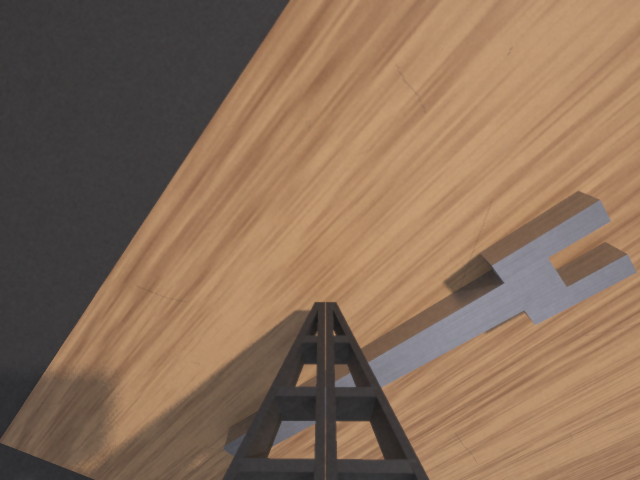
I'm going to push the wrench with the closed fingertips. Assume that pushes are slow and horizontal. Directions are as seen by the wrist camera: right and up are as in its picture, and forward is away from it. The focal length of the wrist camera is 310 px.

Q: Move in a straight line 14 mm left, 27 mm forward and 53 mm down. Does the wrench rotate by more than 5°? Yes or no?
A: Yes

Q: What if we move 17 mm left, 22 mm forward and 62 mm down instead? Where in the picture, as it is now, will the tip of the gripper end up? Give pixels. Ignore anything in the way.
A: [282, 449]

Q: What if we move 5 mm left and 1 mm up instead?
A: [311, 309]

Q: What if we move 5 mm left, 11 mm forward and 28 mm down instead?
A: [312, 377]

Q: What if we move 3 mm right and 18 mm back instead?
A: [336, 324]
